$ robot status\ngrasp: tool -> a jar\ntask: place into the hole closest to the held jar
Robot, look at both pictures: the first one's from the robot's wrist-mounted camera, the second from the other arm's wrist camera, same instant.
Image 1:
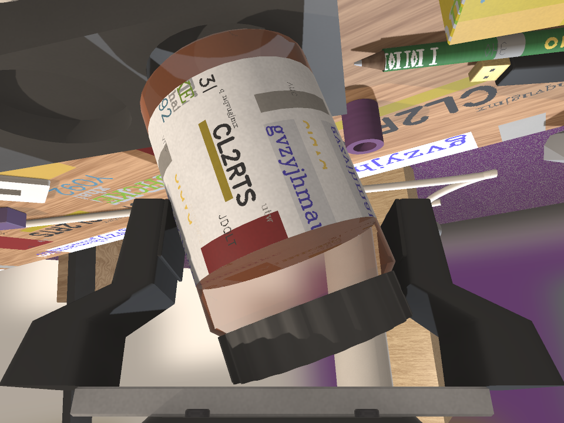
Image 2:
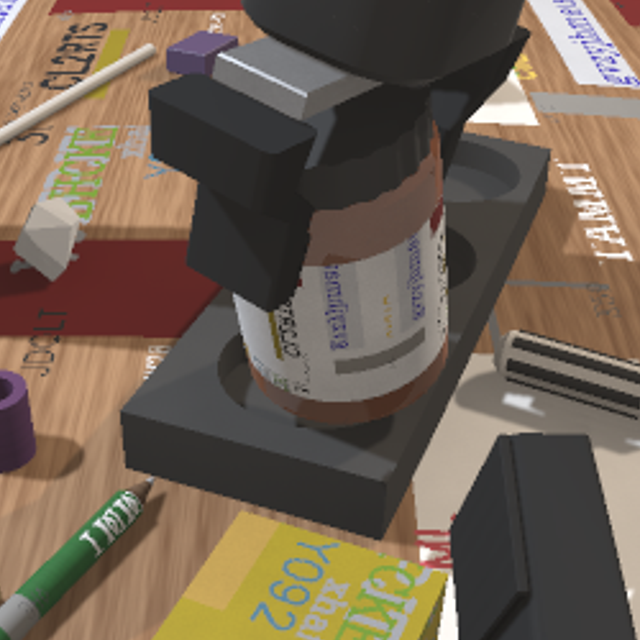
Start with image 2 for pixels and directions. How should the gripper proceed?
Swing the jar's tail end 7.0° right and 13.9° to the far side, pivoting on its leading end. Shift the jar 0.0084 m left and 0.0038 m to the far side. Then push it straight in.
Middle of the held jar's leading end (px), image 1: (225, 87)
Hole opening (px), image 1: (229, 79)
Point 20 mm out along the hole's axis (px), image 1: (233, 132)
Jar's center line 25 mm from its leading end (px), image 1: (250, 156)
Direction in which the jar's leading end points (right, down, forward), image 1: [-0.35, -0.91, 0.23]
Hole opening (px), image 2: (316, 366)
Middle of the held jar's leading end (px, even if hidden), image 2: (348, 349)
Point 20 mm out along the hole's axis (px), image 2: (318, 305)
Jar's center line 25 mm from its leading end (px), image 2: (339, 283)
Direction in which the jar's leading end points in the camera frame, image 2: [0.20, 0.57, 0.80]
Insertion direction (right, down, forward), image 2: [0.05, 0.75, 0.66]
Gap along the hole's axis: 0.0089 m
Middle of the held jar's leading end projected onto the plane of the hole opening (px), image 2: (346, 376)
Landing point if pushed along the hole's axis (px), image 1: (223, 63)
